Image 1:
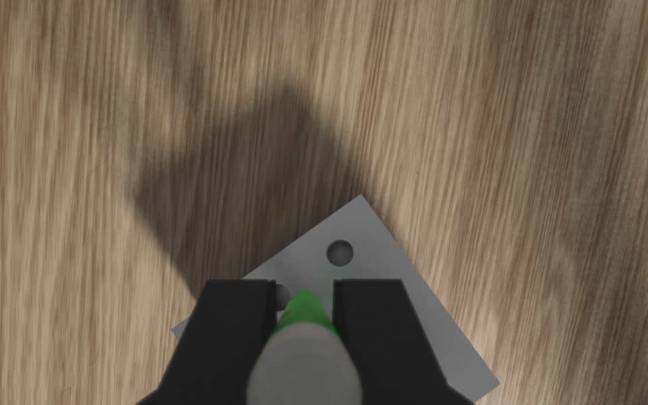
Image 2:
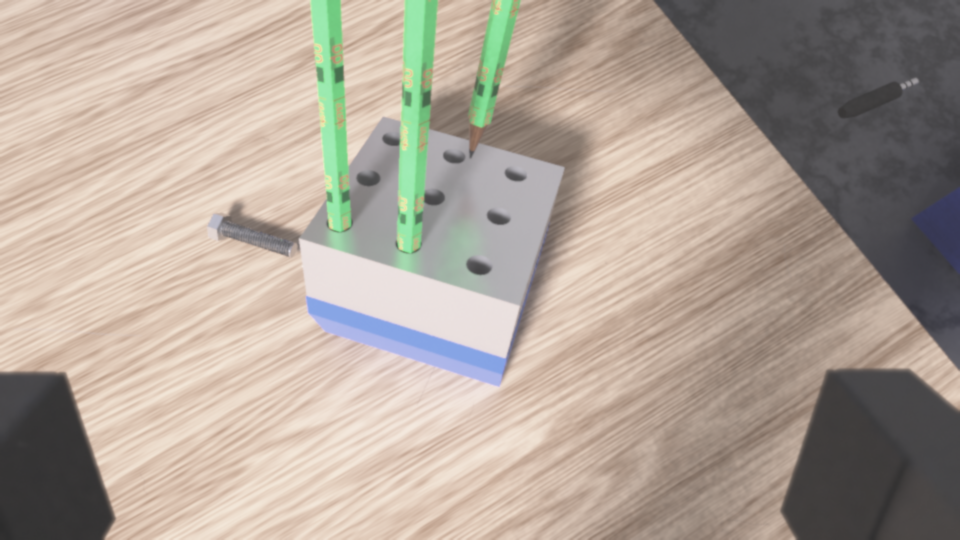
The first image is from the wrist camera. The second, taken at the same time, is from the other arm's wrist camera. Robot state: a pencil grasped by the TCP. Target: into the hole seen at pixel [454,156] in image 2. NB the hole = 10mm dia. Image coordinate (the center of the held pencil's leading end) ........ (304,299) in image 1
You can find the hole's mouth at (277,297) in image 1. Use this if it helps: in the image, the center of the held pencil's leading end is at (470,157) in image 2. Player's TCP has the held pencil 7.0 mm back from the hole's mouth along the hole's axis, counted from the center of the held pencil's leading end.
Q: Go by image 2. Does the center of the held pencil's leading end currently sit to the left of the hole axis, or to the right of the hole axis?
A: Right
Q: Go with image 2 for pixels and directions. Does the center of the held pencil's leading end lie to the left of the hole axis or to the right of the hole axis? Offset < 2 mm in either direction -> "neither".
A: Right
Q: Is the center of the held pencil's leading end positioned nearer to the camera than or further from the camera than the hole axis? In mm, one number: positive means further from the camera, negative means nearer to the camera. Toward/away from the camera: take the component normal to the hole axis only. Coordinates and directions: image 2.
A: -8.2
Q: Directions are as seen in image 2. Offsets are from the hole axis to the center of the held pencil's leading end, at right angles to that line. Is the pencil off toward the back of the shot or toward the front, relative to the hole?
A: Toward the front
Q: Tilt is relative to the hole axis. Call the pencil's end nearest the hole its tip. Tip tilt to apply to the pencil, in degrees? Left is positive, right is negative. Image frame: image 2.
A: -4°
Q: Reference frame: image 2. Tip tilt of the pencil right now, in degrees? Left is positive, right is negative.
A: +4°
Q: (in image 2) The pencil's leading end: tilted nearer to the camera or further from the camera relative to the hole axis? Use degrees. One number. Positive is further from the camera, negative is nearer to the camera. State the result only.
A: 4
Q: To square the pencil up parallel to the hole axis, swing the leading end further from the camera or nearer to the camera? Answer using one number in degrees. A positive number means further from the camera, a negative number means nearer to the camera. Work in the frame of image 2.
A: -4
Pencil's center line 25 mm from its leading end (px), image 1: (304,304)
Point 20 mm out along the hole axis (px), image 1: (268,301)
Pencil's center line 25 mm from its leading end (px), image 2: (480,111)
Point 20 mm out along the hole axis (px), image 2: (458,118)
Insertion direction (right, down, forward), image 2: [-0.12, 0.65, 0.75]
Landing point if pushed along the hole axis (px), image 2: (468,170)
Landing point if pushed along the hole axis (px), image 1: (306,298)
